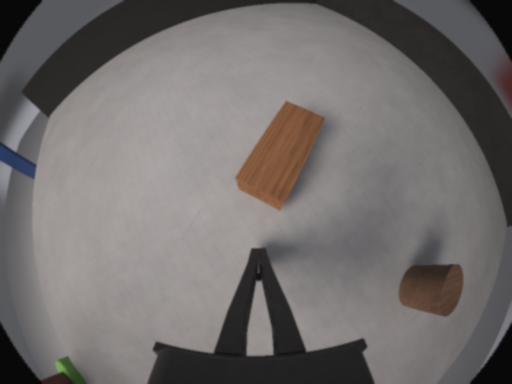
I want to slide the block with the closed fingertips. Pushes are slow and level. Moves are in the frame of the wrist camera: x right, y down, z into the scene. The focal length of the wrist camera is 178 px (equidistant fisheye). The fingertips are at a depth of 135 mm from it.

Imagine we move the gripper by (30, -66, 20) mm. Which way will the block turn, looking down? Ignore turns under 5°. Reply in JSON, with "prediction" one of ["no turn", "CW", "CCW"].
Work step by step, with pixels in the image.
The push goes from (258, 257) to (291, 176).
In the image, it goes mostly up.
The center of mass is at (284, 151). Projected to the push's height, it's at (282, 156).
The push's line passes right of the center of mass.
Pushing up, right of the center of mass, turns it counterclockwise.
Answer: {"prediction": "CCW"}
